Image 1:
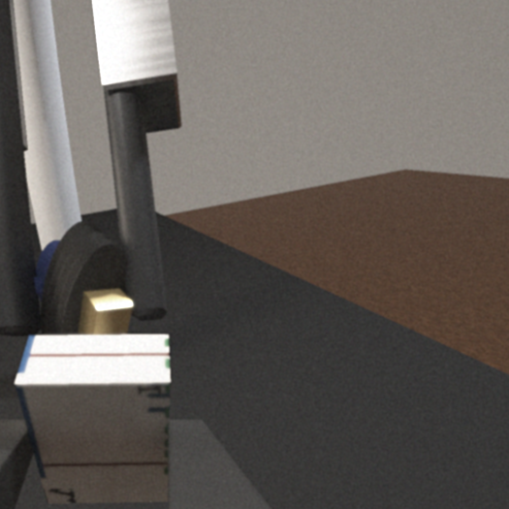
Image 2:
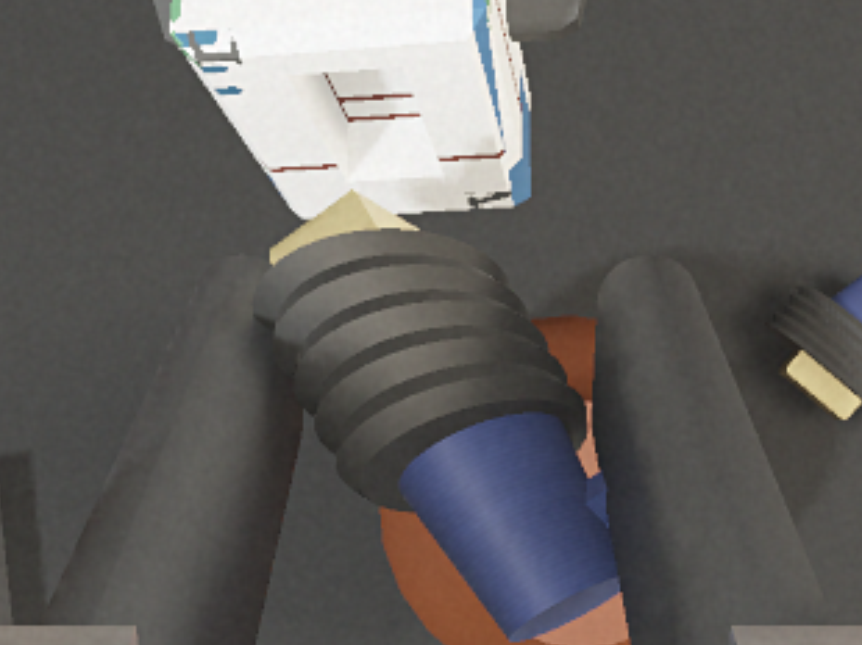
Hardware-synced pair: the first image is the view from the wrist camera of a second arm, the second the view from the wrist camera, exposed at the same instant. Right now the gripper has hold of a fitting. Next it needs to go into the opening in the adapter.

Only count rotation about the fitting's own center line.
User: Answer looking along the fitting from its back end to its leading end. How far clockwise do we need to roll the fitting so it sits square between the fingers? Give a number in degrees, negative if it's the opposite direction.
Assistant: 23
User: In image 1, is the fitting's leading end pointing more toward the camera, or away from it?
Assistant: Toward
